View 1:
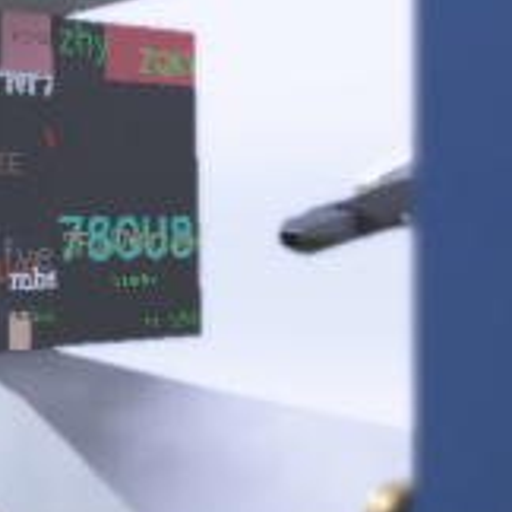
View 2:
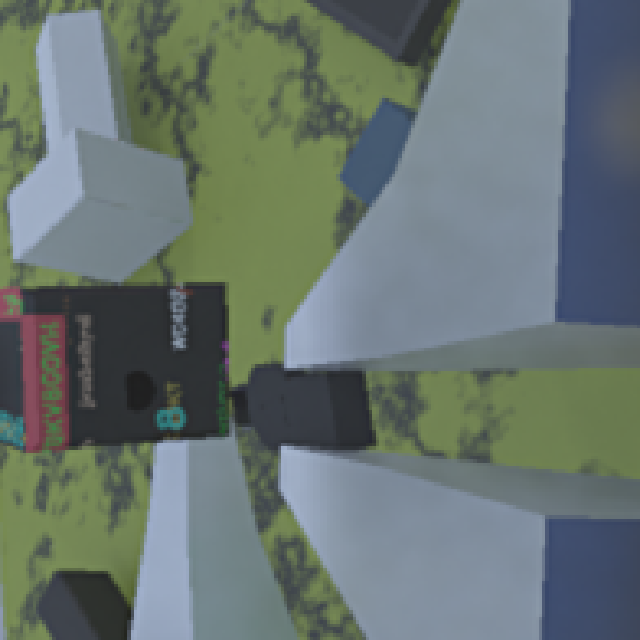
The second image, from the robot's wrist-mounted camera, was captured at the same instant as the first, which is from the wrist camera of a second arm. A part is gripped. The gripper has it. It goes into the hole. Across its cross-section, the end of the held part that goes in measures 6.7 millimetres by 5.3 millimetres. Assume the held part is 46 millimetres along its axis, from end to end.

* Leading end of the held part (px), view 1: [288, 238]
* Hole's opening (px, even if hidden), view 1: [154, 190]
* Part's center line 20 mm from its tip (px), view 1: [365, 214]
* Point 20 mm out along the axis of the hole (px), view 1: [255, 191]
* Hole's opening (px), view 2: [137, 391]
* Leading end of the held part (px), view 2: [238, 405]
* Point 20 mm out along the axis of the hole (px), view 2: [184, 399]
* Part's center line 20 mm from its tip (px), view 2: [280, 407]
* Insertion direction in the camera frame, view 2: [-0.39, -0.07, 0.92]
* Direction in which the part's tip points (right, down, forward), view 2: [-0.23, -0.01, 0.97]
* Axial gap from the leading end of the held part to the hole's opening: 25.4 mm
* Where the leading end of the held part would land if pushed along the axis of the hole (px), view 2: [172, 394]
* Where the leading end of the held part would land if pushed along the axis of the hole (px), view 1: [160, 240]

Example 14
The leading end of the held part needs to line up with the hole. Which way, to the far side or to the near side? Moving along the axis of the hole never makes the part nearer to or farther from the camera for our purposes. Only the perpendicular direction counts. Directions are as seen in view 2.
Near side

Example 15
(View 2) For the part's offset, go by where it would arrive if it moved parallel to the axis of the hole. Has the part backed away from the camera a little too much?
Yes

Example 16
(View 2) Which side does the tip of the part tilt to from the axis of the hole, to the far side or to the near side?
Far side

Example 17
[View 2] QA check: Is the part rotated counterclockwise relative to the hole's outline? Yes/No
Yes

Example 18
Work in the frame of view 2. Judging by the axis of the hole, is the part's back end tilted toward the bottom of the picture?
No
